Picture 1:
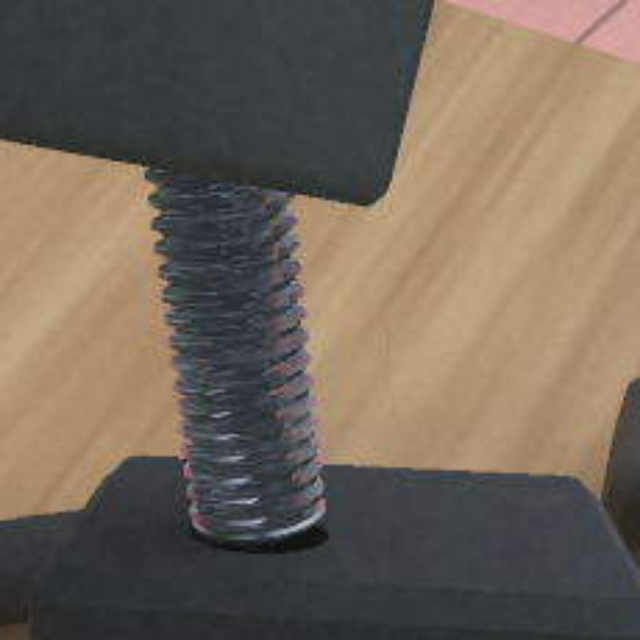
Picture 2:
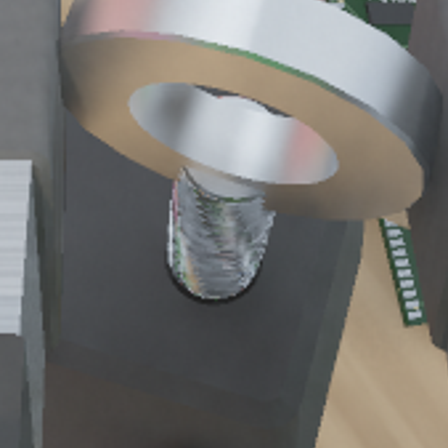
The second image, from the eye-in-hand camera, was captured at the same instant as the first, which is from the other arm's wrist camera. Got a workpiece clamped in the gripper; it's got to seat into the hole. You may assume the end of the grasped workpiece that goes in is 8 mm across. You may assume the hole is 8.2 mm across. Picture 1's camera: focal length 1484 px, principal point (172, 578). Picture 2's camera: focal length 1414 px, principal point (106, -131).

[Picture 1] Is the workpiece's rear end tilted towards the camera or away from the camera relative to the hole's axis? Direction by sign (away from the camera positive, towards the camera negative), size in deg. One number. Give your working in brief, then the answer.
If it were straight, the workpiece would be seen about 74° from end-on
It's seen about 67° from end-on
Its rear end leans 74 - 67 = 7° towards the camera, so its tip points away from the camera
Final answer: -7
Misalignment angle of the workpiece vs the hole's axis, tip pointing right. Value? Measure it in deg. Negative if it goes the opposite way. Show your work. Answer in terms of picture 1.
Tip at (259, 519)
10 mm back along its center line: (239, 353)
If it were straight, that would be at (265, 347)
The difference has a component of 25.9 px left
At about 18.02 px/mm, that's 25.9 / 18.02 = 1.4 mm
Its rear end leans asin(1.4 / 10) = 8° that way, so its tip points right
Final answer: 8
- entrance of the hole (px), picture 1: (257, 532)
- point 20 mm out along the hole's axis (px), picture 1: (271, 177)
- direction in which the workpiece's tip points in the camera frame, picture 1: [0.13, 0.90, 0.41]
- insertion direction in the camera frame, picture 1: [-0.02, 0.95, 0.31]
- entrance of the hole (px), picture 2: (213, 258)
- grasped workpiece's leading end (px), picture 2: (213, 253)
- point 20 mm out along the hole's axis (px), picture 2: (204, 138)
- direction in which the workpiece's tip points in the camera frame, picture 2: [0.01, 0.52, 0.86]
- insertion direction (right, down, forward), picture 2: [0.09, 0.65, 0.75]
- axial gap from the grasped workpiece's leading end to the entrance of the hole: 0.8 mm
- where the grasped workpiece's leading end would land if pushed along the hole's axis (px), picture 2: (213, 258)
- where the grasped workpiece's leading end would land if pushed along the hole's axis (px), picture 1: (258, 533)
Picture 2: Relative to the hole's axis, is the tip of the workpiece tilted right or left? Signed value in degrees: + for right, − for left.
-4
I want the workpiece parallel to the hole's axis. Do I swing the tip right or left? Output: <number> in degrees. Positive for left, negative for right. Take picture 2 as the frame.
-4
